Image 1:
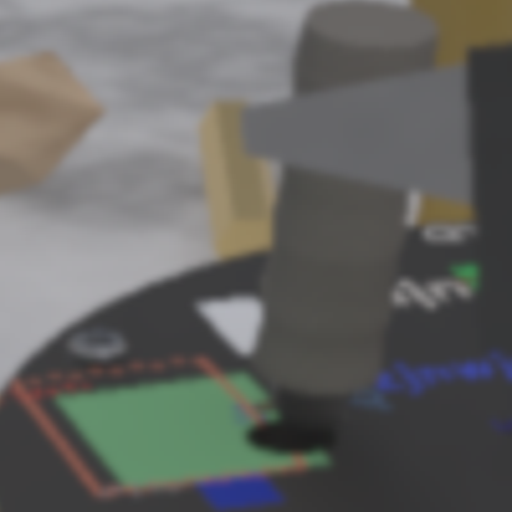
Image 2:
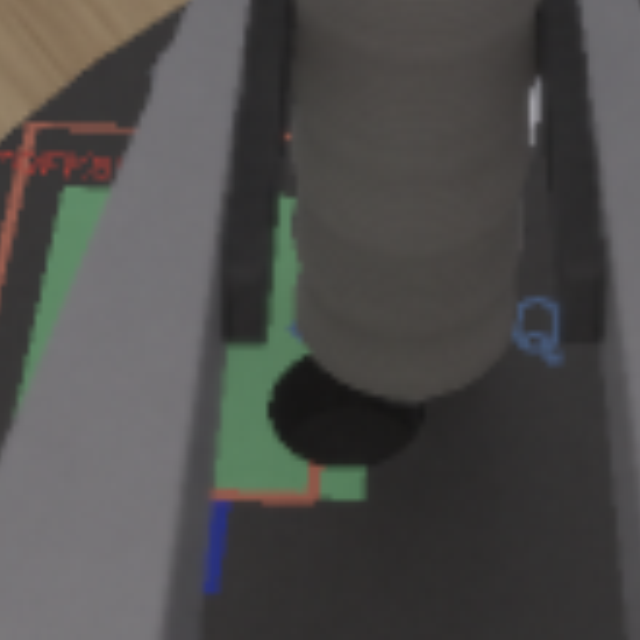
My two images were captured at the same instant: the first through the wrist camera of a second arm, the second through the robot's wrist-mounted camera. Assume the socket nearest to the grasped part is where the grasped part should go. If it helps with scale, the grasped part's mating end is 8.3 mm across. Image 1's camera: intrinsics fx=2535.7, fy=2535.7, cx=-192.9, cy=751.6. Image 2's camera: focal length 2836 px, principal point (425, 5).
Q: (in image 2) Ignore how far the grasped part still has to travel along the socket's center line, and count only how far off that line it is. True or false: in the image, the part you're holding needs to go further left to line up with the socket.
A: True
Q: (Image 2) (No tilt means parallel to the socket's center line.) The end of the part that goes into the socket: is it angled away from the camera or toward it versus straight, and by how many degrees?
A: Away from the camera, 6.9°
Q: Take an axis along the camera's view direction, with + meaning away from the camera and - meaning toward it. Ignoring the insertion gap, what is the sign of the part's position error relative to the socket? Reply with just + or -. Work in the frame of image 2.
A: +
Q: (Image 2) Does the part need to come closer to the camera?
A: Yes.
